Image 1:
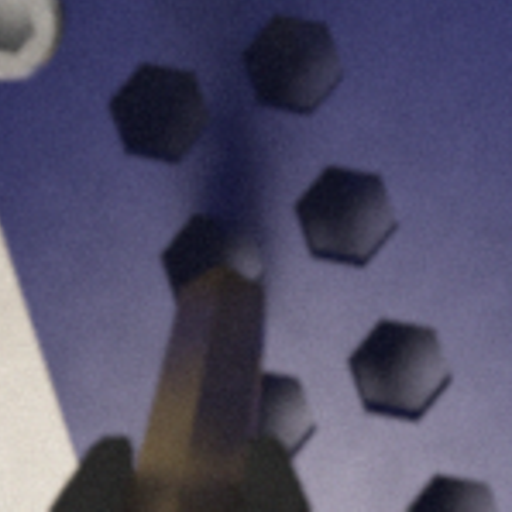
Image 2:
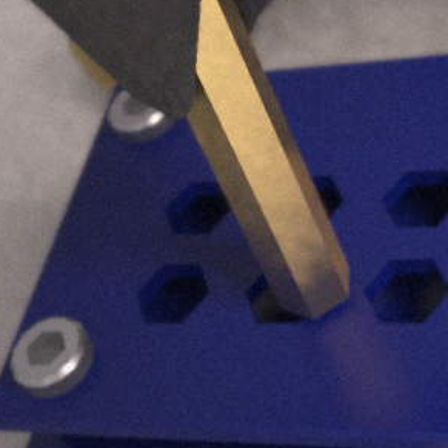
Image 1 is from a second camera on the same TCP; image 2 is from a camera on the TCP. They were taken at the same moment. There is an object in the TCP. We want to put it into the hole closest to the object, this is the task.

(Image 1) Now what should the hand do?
Swing the object's tail end 2° left and 2° away from the camera, pivoting on its tip. Turn it 20° counterclockwise, as seen from its tail end. Shift the object 2 mm left and 2 mm toward the camera. Then push it straight in.
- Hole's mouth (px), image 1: (211,265)
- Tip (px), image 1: (223,311)
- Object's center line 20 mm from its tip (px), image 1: (194,472)
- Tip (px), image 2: (316,290)
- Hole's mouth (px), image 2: (284,291)
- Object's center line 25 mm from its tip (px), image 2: (206,53)
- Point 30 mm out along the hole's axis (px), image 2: (140,18)
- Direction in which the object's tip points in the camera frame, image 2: [0.35, 0.73, 0.59]
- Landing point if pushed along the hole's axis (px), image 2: (317,292)
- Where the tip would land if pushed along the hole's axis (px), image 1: (224,309)
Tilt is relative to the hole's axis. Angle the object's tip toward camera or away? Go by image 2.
away
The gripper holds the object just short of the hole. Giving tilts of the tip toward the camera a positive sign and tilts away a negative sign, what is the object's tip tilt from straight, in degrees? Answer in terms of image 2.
+3°
